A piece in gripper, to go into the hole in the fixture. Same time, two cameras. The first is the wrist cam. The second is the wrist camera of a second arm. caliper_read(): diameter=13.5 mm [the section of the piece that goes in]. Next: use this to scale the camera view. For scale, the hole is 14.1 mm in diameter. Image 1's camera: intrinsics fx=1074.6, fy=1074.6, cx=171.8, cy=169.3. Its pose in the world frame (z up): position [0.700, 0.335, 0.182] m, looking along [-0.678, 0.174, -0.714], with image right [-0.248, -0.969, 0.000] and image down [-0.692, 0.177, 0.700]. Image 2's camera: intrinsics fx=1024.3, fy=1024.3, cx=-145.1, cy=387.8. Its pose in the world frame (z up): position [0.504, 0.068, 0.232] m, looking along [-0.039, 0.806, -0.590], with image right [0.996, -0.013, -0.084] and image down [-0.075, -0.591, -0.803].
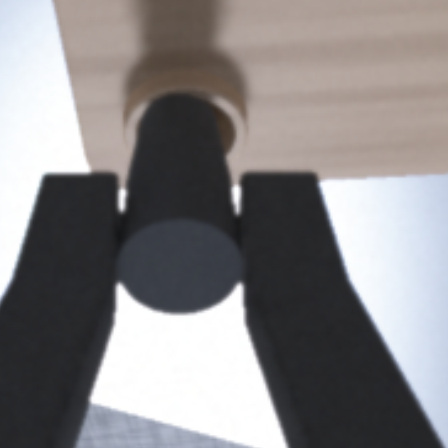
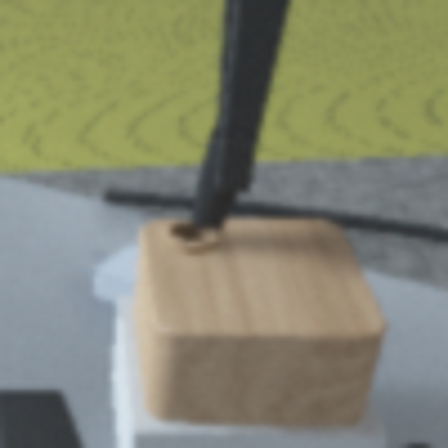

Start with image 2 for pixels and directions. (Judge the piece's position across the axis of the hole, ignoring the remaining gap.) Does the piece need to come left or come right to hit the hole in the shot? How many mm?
Left, 4.0 mm
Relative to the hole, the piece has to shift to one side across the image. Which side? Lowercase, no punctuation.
left
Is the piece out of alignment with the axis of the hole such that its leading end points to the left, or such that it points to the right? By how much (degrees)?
Left, 9.0°
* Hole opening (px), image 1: (185, 135)
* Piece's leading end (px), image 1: (178, 125)
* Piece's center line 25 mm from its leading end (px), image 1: (179, 244)
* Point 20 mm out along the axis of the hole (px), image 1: (186, 243)
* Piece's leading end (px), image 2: (207, 222)
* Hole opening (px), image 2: (192, 231)
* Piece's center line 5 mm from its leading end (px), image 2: (211, 208)
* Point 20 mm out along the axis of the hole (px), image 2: (199, 172)
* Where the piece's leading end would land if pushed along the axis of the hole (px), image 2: (206, 230)
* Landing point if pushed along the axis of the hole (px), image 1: (178, 113)
